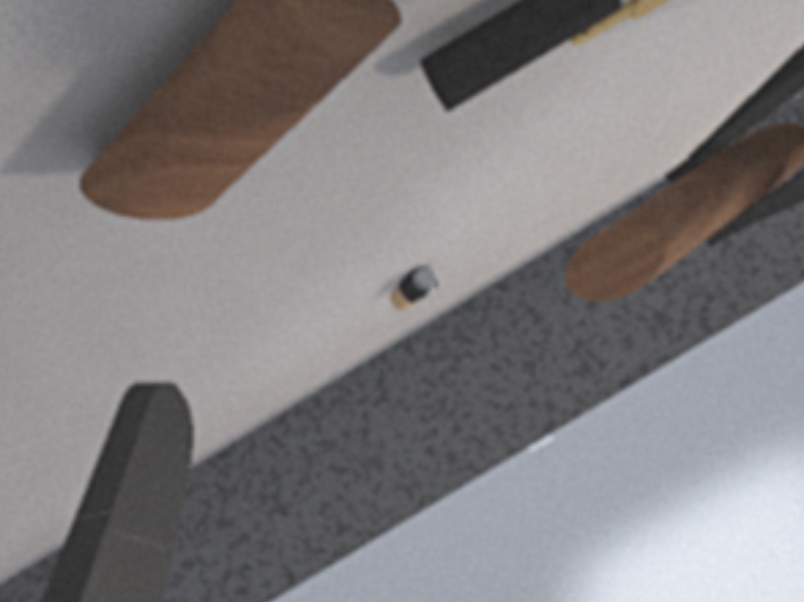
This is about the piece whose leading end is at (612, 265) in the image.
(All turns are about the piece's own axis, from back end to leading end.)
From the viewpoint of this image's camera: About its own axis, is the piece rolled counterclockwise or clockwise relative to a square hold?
clockwise
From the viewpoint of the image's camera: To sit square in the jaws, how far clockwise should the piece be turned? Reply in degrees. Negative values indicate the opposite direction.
-4
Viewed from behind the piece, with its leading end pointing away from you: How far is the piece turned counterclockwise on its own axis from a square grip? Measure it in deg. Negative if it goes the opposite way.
4
